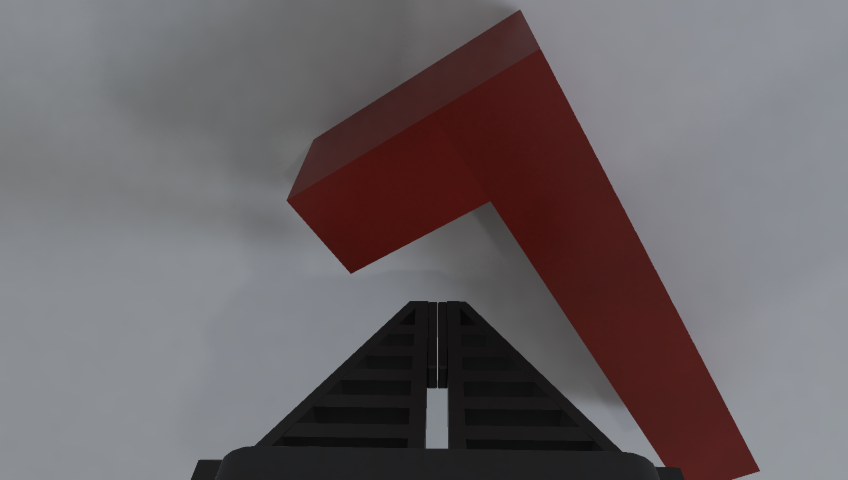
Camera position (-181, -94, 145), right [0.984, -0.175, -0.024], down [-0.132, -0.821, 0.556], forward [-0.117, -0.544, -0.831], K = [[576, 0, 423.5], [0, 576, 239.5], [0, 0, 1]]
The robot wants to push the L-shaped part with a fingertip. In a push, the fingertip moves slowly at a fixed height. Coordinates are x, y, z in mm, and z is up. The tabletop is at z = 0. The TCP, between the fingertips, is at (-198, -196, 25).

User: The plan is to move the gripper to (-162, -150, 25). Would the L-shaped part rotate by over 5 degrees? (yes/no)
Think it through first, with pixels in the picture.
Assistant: The push goes from (437, 311) to (563, 136).
In the picture, it goes mostly up.
The center of mass is at (574, 267). Projected to the push's height, it's at (580, 286).
The push's line passes left of the center of mass.
Pushing up, left of the center of mass, turns it clockwise.
Answer: yes

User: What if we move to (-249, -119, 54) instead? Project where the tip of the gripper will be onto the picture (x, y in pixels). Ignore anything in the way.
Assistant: (65, 113)

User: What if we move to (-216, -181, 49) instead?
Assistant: (346, 337)

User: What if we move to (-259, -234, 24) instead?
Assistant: (270, 417)

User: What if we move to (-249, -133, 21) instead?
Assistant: (175, 118)

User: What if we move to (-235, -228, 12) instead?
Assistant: (342, 370)
